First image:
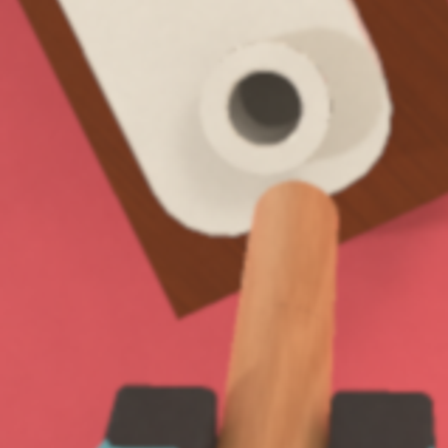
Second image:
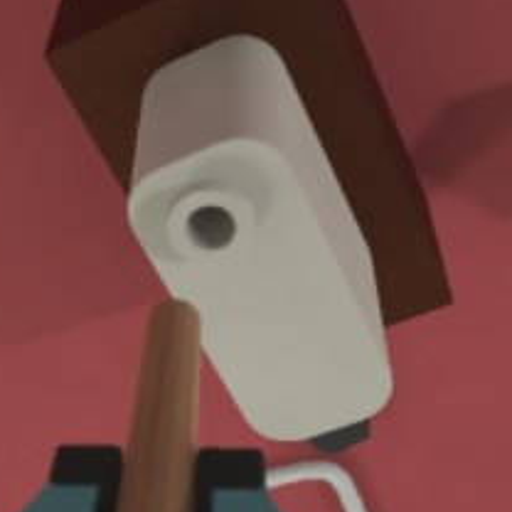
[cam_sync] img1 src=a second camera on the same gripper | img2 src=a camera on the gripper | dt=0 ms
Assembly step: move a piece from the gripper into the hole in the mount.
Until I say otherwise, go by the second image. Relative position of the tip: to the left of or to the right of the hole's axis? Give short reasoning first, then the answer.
Tip at (173, 324), hole at (210, 228)
Gap along the axis ≈ 40.8 mm
Pushed straight in, it lands at (182, 192)
Its miss has a component of 29.5 px to the left
Scale that way ≈ 5.44 px/mm
Offset = 29.5 / 5.44 = 5.4 mm
Answer: Left
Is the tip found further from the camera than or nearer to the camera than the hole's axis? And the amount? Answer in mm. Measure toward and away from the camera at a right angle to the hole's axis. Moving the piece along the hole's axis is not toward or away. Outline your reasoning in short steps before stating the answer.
Tip at (173, 324), hole at (210, 228)
Gap along the axis ≈ 40.8 mm
Pushed straight in, it lands at (182, 192)
Its miss has a component of 35.0 px nearer to the camera
Scale that way ≈ 4.75 px/mm
Offset = 35.0 / 4.75 = 7.4 mm
Answer: Nearer, 7.4 mm
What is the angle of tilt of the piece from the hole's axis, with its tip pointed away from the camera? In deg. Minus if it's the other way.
14
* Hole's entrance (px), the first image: (264, 108)
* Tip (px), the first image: (295, 220)
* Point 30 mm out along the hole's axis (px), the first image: (251, 133)
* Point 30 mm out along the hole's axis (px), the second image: (207, 323)
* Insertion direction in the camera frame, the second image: [0.05, -0.64, 0.76]
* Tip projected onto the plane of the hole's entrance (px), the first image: (305, 170)
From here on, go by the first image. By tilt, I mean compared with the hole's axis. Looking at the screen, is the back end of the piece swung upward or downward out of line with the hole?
downward
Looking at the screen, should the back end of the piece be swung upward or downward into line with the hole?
upward
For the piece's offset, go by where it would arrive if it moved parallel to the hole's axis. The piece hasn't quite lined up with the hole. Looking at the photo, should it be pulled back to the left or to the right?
It should be pulled back to the left.
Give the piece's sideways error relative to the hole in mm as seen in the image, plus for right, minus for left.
+5.1 mm
